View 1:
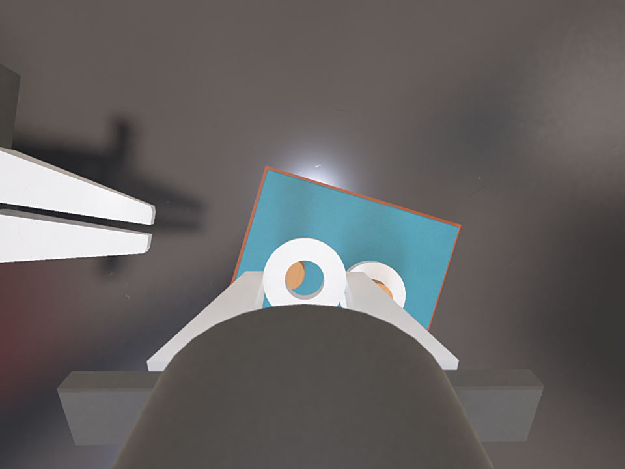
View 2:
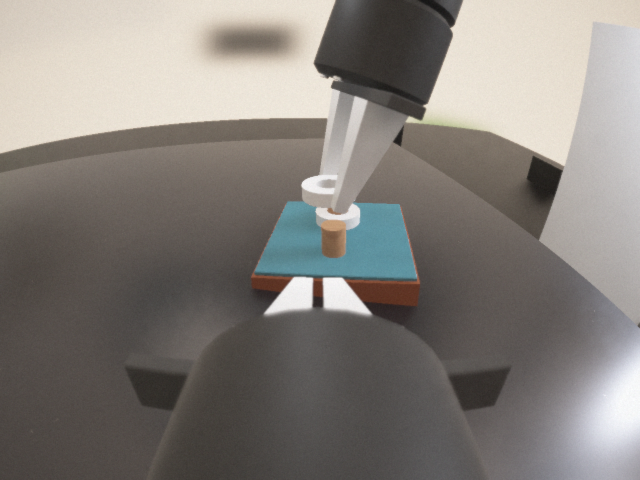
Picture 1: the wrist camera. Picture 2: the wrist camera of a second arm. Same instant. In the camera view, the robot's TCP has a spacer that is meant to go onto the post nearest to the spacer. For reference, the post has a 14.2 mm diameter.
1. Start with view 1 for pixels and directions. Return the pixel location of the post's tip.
(287, 273)
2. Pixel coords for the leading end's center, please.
(304, 276)
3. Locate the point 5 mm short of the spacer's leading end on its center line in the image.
(304, 278)
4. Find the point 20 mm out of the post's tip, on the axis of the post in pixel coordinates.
(285, 281)
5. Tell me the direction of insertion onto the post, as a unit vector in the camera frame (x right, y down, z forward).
[-0.02, -0.03, 1.00]
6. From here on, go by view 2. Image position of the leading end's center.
(329, 197)
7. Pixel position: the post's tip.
(333, 224)
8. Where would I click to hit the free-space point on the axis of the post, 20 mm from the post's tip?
(333, 192)
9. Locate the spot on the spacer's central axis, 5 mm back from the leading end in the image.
(329, 189)
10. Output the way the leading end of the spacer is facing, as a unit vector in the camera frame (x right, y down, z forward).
[0.02, 0.86, 0.51]
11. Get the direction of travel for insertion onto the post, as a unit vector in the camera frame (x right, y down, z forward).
[0.02, 0.86, 0.51]
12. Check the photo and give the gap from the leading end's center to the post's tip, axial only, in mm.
14.3
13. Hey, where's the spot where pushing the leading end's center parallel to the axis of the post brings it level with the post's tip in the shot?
(329, 219)
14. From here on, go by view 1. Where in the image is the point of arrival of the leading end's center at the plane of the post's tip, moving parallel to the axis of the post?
(304, 271)
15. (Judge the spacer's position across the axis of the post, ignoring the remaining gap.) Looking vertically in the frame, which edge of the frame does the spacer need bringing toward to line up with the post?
The bottom edge
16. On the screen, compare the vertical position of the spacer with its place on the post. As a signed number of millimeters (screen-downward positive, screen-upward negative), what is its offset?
-0.8 mm
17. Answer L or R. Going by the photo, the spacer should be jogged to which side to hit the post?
L
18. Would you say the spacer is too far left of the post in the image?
No
